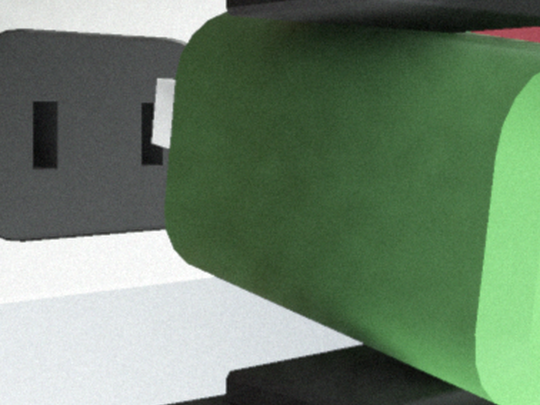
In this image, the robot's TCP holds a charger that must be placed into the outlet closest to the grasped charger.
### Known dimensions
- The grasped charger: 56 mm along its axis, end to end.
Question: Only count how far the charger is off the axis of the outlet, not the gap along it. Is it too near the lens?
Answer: No
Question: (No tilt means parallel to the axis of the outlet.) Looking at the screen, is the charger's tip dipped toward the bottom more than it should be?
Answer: No
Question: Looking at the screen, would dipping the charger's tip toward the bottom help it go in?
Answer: Yes
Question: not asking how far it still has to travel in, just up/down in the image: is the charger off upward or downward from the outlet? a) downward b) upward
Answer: b
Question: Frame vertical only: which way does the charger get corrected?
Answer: Toward the bottom
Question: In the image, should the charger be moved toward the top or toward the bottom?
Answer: Bottom
